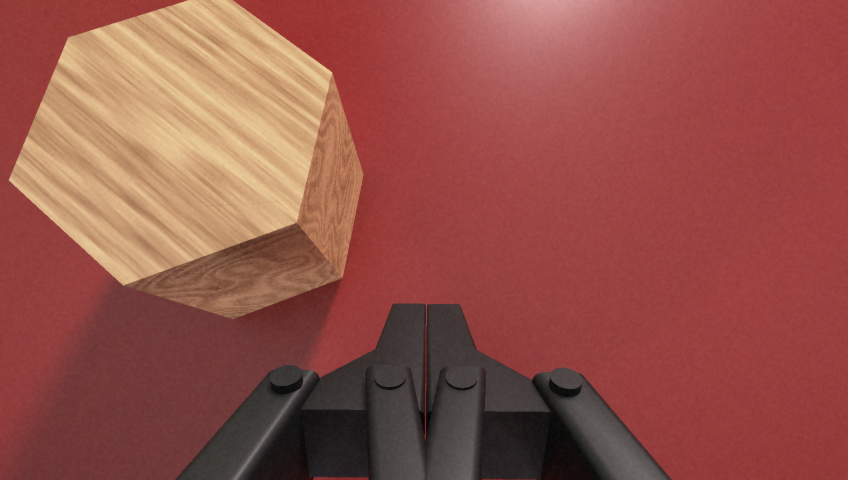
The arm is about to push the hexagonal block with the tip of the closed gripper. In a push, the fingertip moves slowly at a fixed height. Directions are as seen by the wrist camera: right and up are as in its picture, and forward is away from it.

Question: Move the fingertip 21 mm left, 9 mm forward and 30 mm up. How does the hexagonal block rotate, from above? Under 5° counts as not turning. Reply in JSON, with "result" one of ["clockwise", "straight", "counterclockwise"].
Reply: {"result": "counterclockwise"}
